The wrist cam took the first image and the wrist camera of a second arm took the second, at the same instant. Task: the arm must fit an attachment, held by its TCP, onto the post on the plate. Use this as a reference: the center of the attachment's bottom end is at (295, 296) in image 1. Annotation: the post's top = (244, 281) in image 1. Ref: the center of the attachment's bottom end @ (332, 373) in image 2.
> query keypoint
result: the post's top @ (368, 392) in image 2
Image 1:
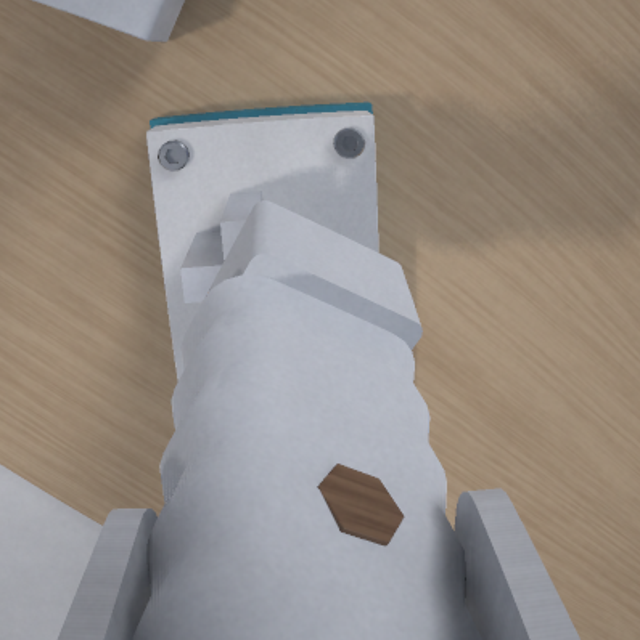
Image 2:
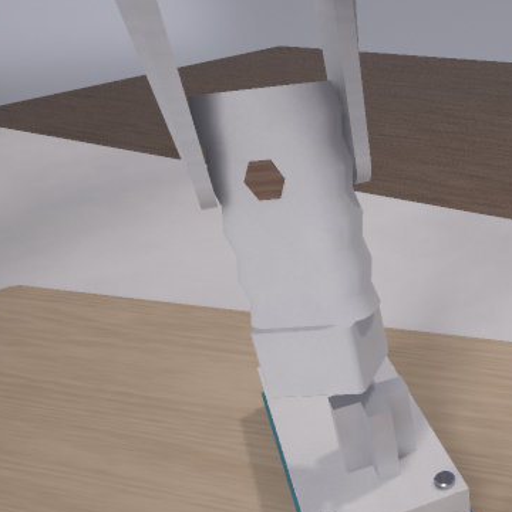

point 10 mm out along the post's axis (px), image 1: (241, 300)
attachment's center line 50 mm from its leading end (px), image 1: (308, 527)
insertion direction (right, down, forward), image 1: [0.04, -0.40, 0.91]
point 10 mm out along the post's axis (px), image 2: (363, 365)
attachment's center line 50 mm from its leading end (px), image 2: (287, 193)
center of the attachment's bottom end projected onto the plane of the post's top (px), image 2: (338, 401)
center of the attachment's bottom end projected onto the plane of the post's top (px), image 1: (294, 277)
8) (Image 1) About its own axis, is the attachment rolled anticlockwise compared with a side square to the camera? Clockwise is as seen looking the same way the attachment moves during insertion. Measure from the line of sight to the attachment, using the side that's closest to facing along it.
no
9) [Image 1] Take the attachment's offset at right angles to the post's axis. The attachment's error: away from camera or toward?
Toward the camera.
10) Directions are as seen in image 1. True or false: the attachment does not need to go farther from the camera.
False
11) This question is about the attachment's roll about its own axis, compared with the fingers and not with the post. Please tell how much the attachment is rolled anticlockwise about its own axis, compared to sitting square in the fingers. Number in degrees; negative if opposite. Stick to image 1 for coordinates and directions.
-31
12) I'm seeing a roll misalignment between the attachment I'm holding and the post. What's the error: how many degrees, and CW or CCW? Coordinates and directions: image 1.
31° CW
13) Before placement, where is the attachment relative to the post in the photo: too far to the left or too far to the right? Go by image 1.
It's too far to the right.
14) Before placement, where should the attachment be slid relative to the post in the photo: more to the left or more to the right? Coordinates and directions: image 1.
It should be slid more to the left.
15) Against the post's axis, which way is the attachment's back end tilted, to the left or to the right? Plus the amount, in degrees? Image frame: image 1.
right, 1 degree
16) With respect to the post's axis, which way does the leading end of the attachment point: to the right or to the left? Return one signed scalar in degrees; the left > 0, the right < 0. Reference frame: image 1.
1
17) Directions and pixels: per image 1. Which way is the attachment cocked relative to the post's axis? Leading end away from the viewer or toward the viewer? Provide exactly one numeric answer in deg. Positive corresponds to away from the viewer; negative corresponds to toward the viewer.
-11
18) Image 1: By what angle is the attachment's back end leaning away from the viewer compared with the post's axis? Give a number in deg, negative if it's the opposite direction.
11
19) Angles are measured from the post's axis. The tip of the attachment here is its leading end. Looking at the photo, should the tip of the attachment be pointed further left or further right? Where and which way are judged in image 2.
It should be pointed further left.
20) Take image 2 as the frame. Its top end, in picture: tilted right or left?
left
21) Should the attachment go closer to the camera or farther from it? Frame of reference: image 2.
Farther
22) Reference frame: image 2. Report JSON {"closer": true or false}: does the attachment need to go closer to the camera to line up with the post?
{"closer": false}
